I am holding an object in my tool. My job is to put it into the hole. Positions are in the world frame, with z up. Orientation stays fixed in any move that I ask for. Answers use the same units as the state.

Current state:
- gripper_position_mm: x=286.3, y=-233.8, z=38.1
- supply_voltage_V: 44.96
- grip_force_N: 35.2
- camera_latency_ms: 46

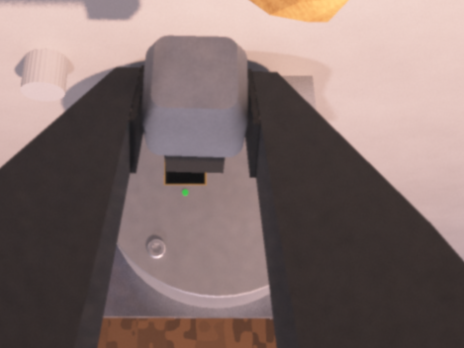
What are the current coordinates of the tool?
x=286.3, y=-233.8, z=38.1
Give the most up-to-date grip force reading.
35.2 N
